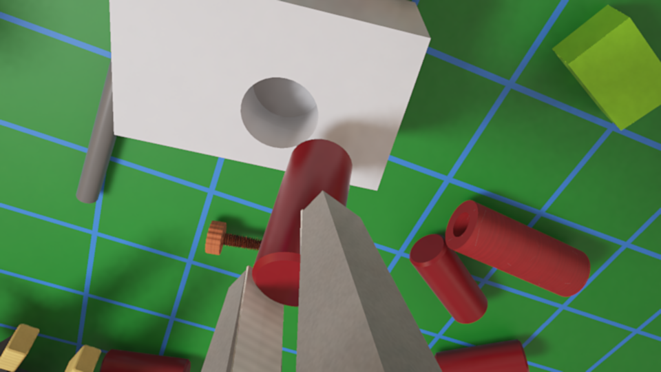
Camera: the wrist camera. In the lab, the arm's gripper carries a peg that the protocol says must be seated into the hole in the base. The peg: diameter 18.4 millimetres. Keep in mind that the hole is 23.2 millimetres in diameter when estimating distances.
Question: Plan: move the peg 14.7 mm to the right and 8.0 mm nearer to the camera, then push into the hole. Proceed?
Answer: Not yet. That move goes the wrong way. Tilt the peg's back end 4° to the right and 6° nearer to the camera, pivoting on its tip. Move the peg 14.7 mm to the left and 8.0 mm nearer to the camera. Then slide it straight in.

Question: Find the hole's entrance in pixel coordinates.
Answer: x=279, y=114

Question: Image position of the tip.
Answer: x=321, y=162

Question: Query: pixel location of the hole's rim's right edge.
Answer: x=317, y=121

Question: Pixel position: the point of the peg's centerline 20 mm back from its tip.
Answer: x=310, y=208

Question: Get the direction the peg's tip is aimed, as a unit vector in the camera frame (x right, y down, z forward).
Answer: [0.13, -0.63, 0.76]

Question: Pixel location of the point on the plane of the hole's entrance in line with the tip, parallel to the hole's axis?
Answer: x=323, y=146
